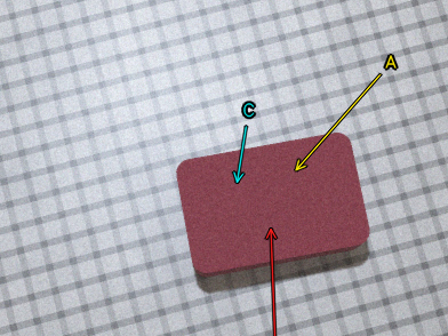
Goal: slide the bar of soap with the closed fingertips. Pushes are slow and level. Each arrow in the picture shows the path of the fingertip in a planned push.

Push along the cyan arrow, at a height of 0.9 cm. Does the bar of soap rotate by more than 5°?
Yes.
